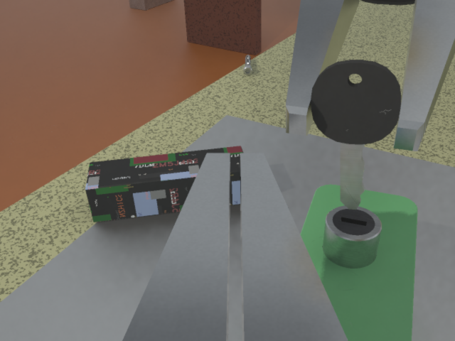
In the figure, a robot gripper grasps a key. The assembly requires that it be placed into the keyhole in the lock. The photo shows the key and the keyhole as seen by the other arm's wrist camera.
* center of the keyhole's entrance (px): (353, 221)
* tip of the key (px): (352, 207)
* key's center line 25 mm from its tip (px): (354, 142)
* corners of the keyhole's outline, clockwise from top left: (341, 217), (366, 221), (366, 226), (340, 221)
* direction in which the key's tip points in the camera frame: [0.11, 0.85, 0.51]
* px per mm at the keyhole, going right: 3.0
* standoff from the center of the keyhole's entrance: 4.8 mm
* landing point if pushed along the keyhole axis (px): (351, 218)
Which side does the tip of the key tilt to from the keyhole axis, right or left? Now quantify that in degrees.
6° right
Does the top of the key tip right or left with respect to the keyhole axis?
left
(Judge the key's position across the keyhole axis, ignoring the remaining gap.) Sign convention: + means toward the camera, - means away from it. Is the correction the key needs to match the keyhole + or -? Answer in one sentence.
The correction is +.
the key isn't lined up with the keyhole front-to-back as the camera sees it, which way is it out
back, away from the camera
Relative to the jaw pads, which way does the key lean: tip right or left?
right
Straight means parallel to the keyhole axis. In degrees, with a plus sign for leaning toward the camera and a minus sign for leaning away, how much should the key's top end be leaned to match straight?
+2°
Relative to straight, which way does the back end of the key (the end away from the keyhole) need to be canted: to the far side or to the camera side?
Camera side
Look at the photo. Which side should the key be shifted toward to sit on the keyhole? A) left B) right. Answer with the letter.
B
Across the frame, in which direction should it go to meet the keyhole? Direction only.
right
